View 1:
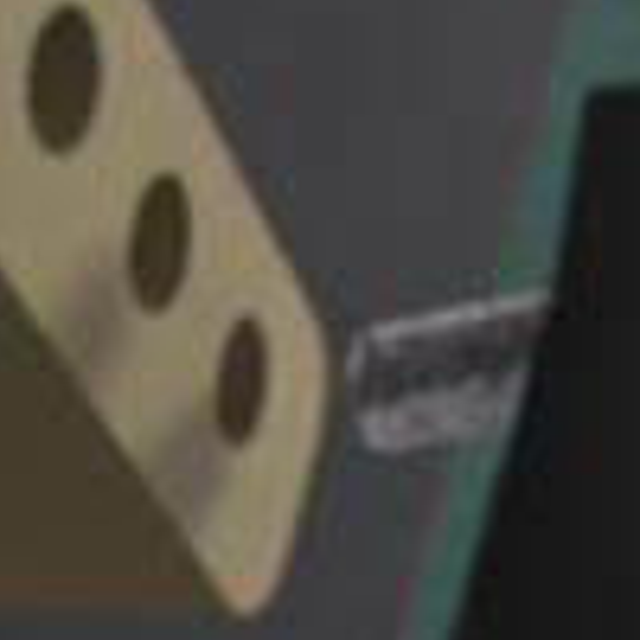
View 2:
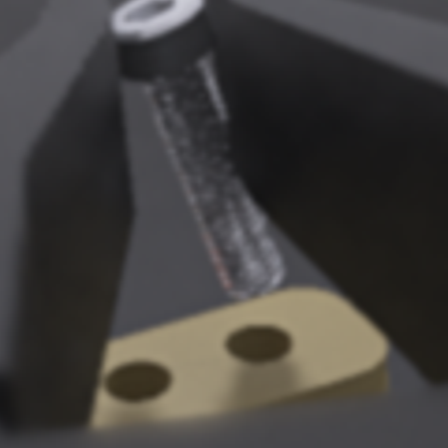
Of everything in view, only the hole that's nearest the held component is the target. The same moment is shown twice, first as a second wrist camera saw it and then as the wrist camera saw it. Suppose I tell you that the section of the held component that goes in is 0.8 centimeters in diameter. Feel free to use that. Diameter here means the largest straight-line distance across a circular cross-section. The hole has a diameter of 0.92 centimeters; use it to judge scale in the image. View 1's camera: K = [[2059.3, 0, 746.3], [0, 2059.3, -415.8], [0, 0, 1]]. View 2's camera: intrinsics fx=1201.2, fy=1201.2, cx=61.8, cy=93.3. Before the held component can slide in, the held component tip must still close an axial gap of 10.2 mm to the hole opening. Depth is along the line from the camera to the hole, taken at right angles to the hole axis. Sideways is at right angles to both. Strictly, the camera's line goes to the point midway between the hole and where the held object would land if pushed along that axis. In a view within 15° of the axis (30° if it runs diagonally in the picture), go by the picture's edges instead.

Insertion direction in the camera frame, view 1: [-0.98, 0.05, 0.17]

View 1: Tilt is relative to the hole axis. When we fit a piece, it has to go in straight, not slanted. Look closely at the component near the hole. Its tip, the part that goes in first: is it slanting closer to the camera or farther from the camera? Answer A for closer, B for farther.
B

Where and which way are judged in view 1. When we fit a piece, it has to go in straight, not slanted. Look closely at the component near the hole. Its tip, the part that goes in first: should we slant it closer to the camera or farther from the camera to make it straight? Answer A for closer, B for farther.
A
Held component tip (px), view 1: [375, 389]
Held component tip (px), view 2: [254, 280]

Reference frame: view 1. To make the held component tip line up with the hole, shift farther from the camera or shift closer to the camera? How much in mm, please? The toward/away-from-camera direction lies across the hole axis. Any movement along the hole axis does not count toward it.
0.6 mm farther
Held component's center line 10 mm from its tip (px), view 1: [502, 364]
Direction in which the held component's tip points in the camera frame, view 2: [0.37, 0.86, 0.37]
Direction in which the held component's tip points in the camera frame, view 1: [-0.92, 0.28, 0.28]
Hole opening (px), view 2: [258, 343]
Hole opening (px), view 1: [242, 381]
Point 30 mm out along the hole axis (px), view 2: [244, 139]
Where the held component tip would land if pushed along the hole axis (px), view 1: [239, 387]
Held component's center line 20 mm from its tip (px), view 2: [204, 150]
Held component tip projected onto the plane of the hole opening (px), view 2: [259, 346]
